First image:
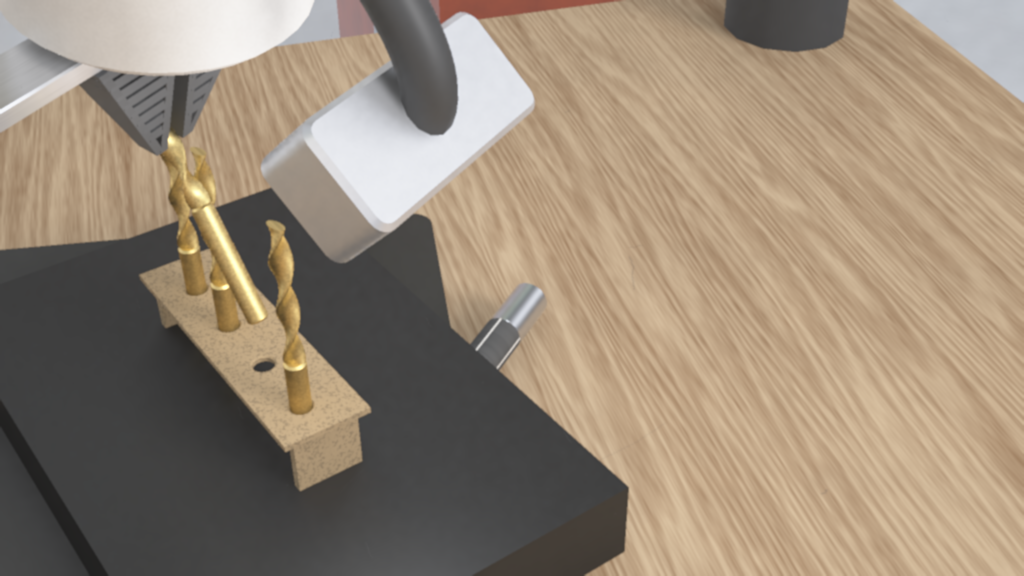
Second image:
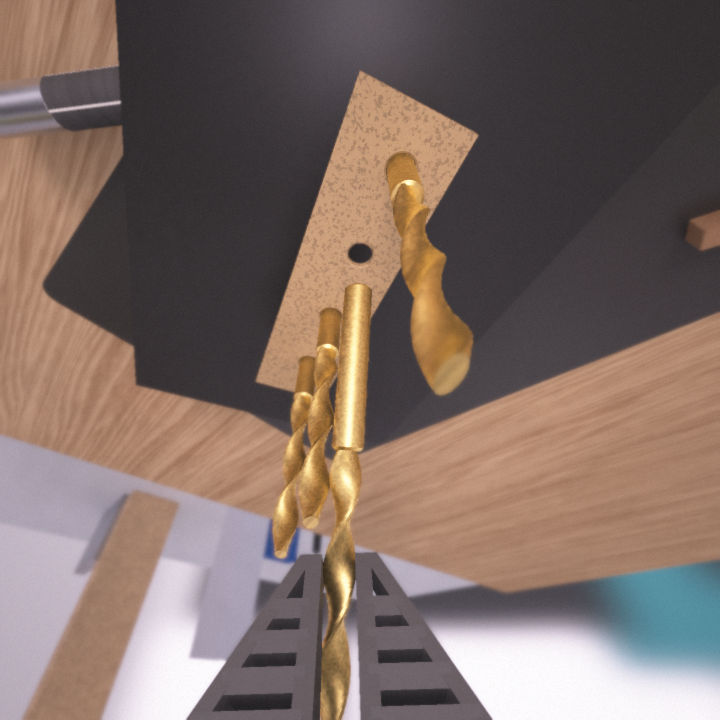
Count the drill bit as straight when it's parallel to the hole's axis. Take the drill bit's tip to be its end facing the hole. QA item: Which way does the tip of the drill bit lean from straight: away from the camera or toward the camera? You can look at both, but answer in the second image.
The tip leans 28° toward the camera.
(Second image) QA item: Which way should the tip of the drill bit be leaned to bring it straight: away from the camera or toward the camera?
The tip should be leaned 28° away from the camera.
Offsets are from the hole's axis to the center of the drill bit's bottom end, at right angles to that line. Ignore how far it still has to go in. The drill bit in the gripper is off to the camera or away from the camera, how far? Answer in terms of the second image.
To the camera, 1 mm.
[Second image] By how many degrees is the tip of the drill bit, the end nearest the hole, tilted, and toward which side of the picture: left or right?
3° to the right
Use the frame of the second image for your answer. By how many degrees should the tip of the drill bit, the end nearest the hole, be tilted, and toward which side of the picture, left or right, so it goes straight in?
3° to the left
